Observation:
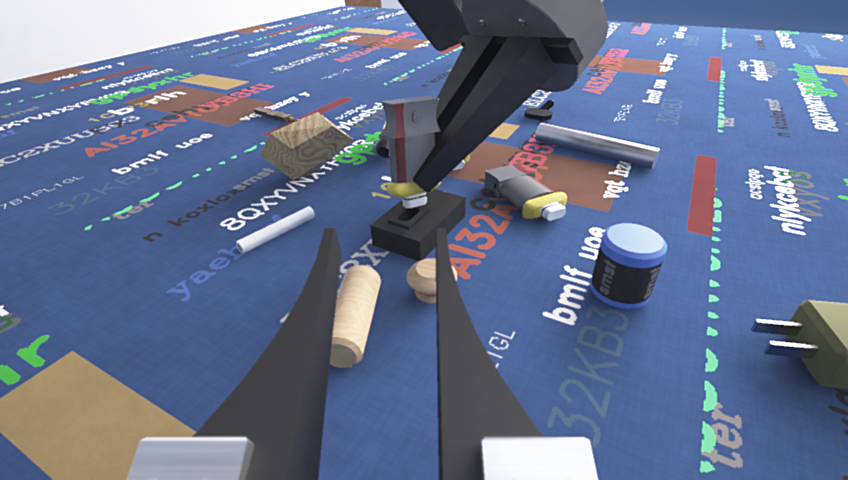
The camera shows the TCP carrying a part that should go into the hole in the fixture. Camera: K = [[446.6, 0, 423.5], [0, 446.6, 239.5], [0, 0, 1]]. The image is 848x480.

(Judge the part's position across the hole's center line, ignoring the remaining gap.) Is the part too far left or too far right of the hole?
right

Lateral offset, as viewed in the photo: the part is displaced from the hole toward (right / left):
Right

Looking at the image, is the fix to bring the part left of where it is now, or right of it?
The fix is to bring it left.

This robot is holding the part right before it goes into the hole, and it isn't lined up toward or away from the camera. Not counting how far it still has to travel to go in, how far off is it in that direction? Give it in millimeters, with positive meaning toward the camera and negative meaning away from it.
-7.1 mm

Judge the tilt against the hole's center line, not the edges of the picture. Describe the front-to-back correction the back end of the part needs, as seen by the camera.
Leaning toward the camera

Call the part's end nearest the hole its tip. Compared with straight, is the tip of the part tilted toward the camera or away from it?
The tip is tilted 10° toward the camera.

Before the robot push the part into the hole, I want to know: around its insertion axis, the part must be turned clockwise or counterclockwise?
Counterclockwise

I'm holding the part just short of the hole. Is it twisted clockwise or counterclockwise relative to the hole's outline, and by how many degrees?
Clockwise, 27 degrees.

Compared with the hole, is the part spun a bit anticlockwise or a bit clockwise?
clockwise
